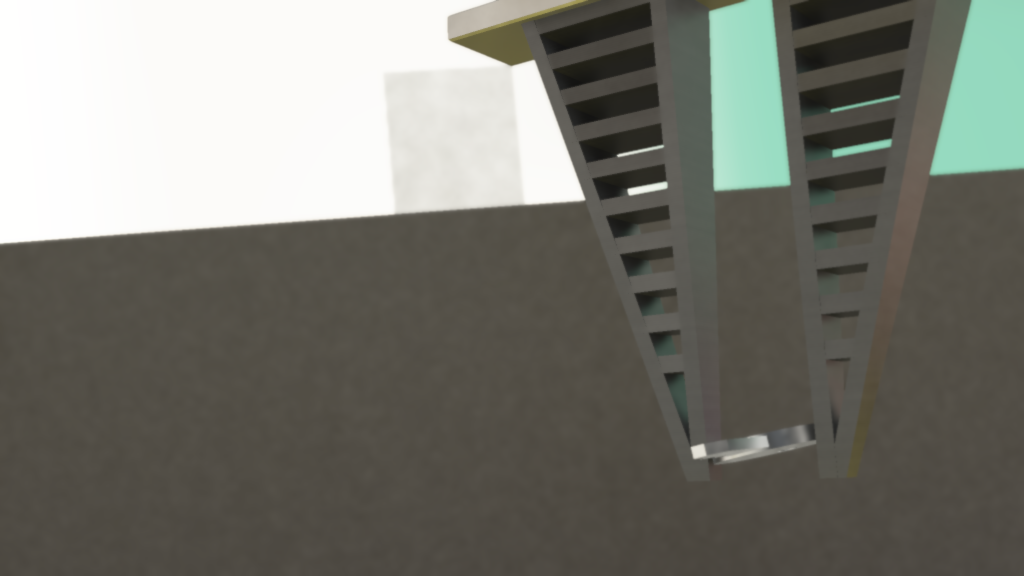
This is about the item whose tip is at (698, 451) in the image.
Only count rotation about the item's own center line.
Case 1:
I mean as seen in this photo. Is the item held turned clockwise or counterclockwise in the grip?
counterclockwise

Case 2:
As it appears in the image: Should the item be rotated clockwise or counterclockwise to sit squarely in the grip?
clockwise
